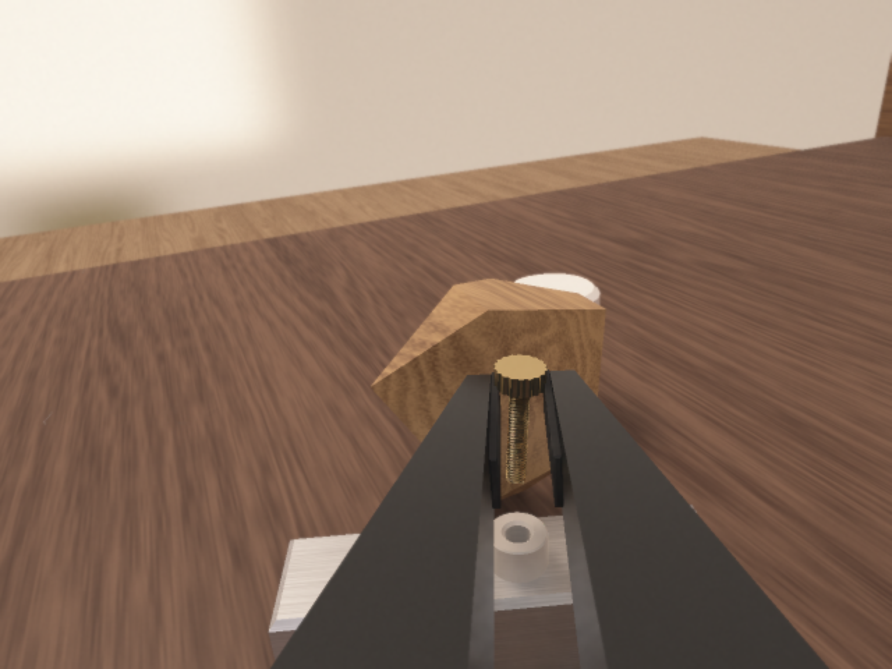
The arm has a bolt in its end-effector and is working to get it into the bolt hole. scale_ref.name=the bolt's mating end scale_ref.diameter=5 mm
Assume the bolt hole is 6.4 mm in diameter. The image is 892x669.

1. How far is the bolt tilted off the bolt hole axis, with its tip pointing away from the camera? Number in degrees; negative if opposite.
+1.2
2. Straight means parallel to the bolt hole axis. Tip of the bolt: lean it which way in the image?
Right
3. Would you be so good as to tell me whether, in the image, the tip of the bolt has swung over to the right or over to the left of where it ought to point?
It has swung 3.0° over to the left.
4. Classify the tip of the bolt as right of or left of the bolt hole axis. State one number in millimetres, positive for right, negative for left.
0
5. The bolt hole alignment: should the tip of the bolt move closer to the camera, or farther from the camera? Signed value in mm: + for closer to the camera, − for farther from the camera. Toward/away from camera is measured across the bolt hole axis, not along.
+4
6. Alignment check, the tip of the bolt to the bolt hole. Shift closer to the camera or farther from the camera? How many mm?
closer, 4 mm
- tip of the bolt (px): (515, 478)
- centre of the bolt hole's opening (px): (517, 531)
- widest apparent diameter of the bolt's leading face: 19 px
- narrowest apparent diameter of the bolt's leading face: 12 px
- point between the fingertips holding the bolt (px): (521, 392)
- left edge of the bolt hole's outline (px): (504, 531)
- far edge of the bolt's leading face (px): (515, 472)
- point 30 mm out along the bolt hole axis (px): (515, 429)
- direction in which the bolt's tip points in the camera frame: [0.01, 0.90, 0.43]
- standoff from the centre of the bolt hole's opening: 13 mm
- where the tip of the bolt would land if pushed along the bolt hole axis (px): (516, 519)
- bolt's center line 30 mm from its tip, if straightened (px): (513, 371)
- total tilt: 3.2°
